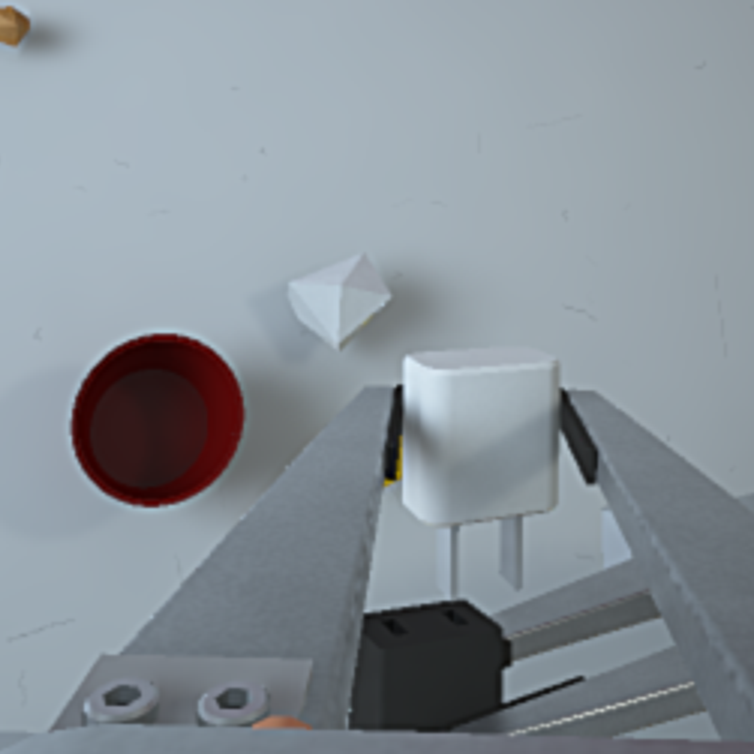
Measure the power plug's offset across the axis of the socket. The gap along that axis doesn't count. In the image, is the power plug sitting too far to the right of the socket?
Yes
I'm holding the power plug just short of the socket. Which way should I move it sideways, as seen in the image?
Left.
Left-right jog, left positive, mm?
10.1 mm
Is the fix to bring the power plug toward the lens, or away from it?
Away from the lens, 12.3 mm.
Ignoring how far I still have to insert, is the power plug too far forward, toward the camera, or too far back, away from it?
It's too far forward.
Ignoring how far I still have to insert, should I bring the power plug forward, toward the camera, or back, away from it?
I should bring it back.
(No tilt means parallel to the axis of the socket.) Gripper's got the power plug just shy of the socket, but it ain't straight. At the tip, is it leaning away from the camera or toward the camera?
Away
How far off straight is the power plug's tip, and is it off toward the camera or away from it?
7°, away from the camera
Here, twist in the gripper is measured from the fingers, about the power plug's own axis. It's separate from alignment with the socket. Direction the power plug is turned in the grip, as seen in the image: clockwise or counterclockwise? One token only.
counterclockwise
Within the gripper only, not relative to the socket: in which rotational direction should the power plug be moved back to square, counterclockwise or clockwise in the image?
Clockwise
